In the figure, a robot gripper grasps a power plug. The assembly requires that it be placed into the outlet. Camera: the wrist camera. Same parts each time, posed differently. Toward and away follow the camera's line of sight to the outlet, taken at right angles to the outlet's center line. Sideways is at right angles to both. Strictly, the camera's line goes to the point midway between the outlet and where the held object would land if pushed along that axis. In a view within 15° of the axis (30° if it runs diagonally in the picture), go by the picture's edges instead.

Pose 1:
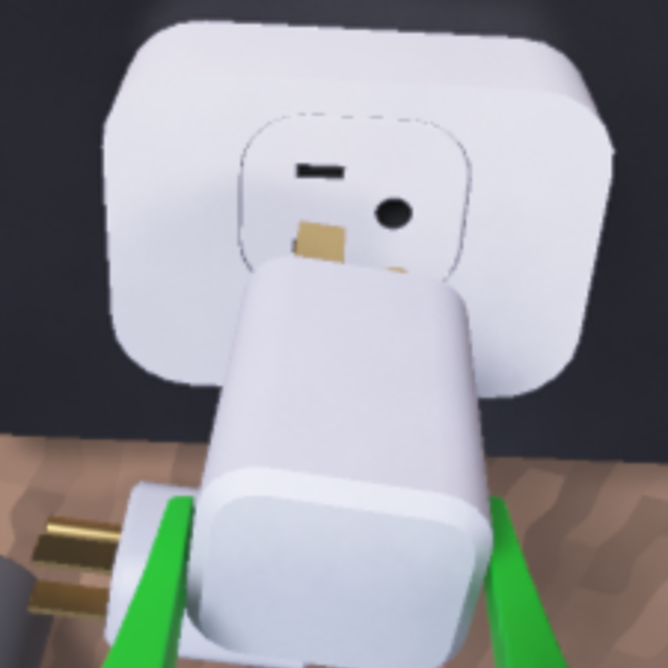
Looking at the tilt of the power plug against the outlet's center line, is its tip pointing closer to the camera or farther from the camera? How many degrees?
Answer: farther, 3°
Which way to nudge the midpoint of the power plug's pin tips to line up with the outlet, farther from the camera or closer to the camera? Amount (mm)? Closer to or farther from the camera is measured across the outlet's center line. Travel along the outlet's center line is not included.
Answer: closer, 2 mm
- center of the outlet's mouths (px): [353, 211]
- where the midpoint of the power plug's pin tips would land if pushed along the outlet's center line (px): [352, 224]
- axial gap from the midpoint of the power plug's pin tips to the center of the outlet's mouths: 13 mm

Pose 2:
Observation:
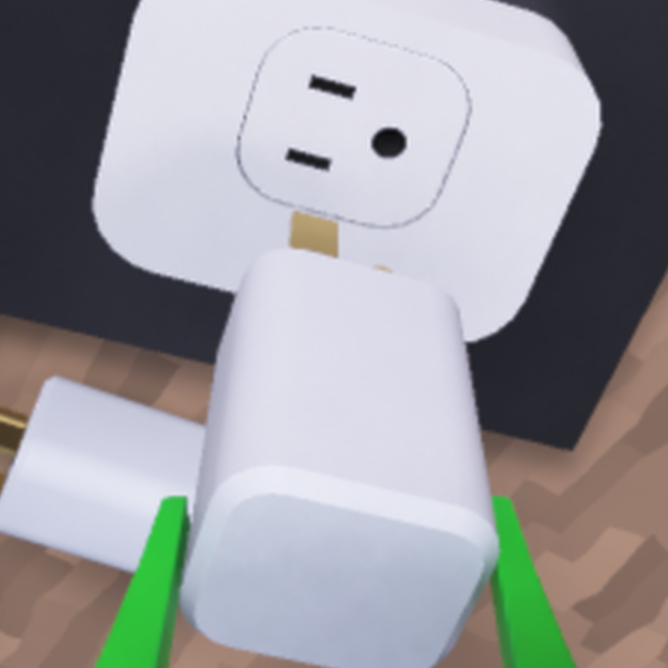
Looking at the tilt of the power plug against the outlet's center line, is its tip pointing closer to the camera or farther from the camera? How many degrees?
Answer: 0°
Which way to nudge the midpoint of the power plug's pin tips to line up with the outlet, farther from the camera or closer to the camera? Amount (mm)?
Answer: closer, 8 mm
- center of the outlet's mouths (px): [352, 133]
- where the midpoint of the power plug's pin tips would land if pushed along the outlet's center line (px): [337, 179]
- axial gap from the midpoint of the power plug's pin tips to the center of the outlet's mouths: 25 mm

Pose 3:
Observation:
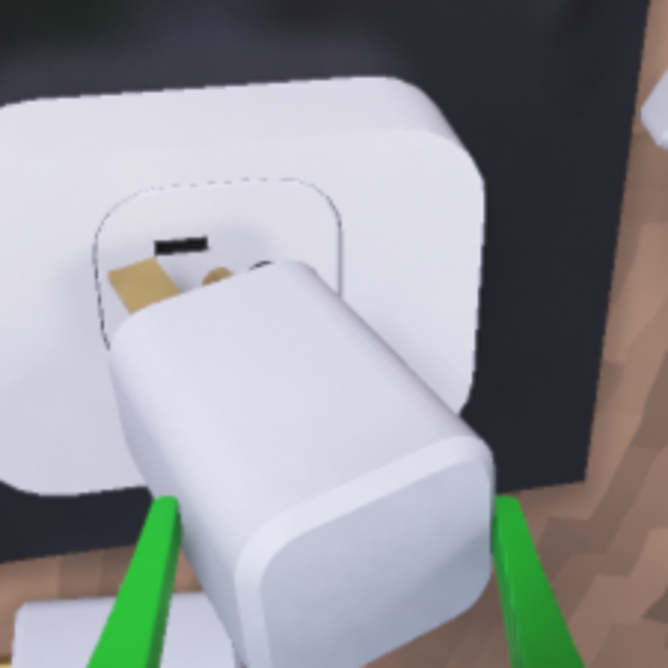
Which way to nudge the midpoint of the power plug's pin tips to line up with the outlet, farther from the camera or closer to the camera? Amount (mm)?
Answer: farther, 1 mm
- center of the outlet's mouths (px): [222, 283]
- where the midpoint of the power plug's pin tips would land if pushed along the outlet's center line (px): [174, 285]
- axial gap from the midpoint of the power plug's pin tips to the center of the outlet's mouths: 2 mm

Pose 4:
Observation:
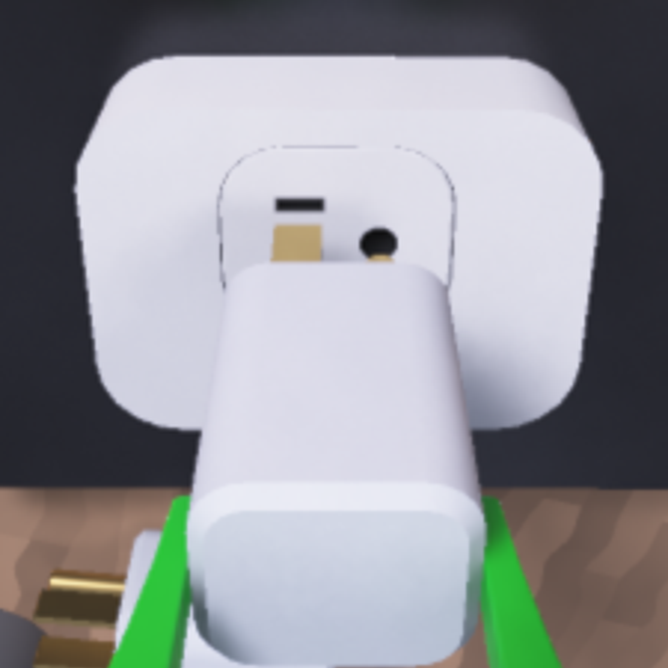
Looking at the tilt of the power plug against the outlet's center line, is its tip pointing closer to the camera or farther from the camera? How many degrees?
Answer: 0°
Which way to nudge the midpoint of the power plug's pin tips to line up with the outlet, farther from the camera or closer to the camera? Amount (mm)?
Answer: 0 mm
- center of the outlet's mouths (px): [336, 243]
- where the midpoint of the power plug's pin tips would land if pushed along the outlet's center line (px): [336, 243]
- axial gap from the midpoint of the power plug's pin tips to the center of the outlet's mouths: 6 mm

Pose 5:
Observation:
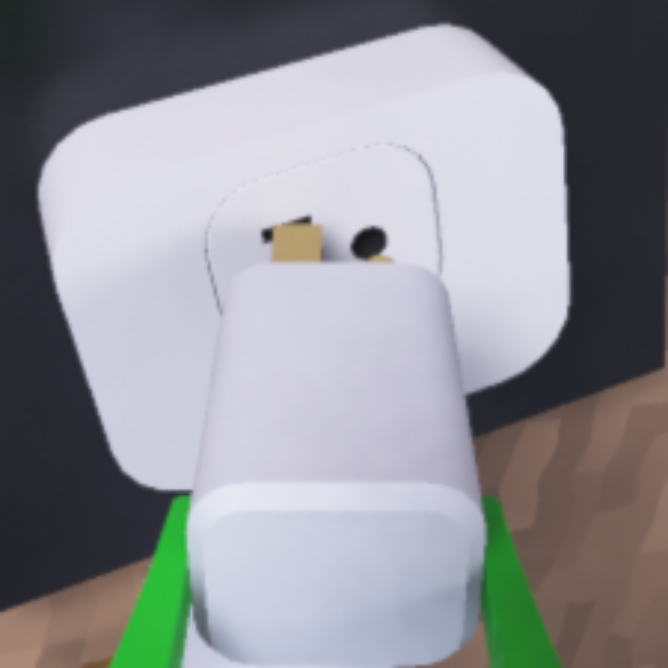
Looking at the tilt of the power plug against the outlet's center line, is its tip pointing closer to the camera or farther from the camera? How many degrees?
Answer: farther, 10°
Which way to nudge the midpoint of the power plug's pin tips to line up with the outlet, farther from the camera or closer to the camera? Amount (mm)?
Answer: 0 mm
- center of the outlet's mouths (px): [329, 256]
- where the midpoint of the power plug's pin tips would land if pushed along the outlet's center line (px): [330, 256]
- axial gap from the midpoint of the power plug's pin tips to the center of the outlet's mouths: 3 mm

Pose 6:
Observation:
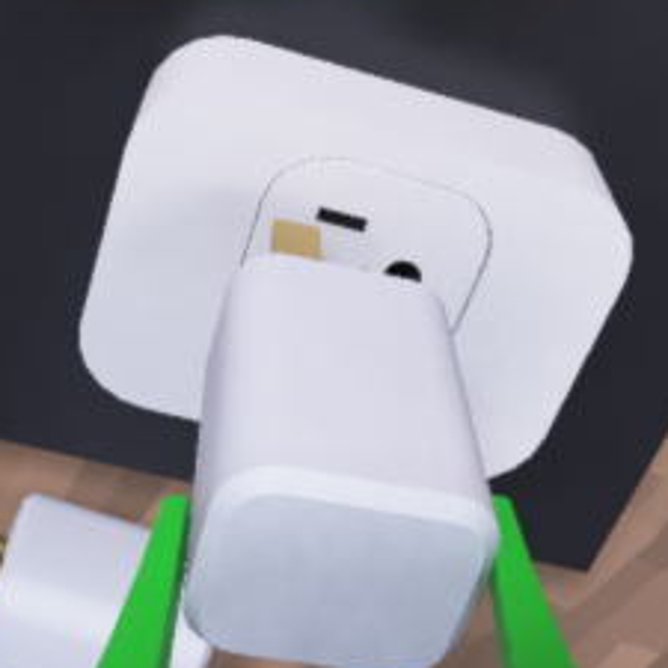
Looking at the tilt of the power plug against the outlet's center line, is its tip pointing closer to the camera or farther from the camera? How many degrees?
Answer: farther, 1°
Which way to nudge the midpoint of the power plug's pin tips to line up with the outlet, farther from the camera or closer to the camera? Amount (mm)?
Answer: farther, 2 mm
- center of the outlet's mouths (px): [362, 266]
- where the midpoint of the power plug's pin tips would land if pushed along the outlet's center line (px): [320, 255]
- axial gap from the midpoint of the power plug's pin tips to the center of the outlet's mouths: 5 mm

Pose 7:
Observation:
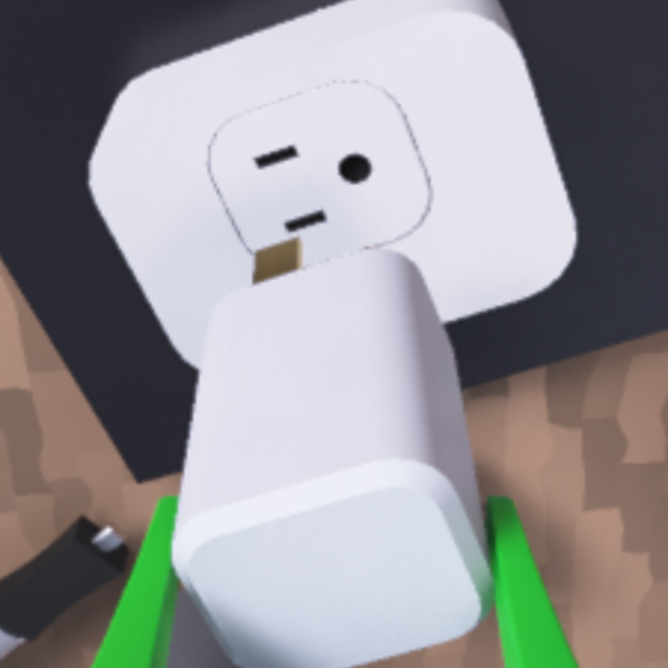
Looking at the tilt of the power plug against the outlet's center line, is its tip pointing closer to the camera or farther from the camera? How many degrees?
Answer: farther, 1°
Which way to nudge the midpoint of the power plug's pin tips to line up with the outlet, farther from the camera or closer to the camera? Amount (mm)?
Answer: farther, 2 mm
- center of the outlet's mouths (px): [320, 179]
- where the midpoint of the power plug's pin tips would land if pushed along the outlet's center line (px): [332, 169]
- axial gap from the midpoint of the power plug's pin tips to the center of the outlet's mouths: 30 mm

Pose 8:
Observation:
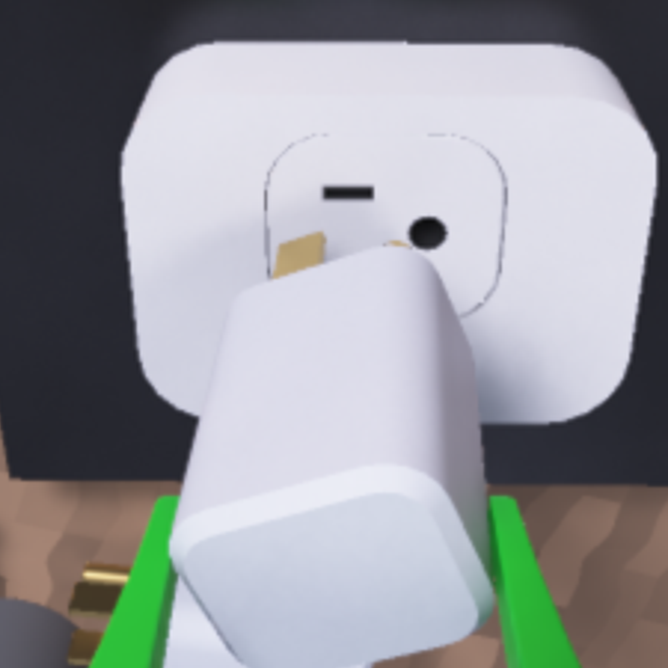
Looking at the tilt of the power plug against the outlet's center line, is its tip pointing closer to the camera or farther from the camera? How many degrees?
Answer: 0°
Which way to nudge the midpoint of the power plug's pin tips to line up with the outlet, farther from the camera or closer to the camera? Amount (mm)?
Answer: closer, 2 mm
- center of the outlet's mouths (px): [385, 233]
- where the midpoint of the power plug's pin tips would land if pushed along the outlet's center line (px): [355, 248]
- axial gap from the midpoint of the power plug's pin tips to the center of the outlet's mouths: 5 mm
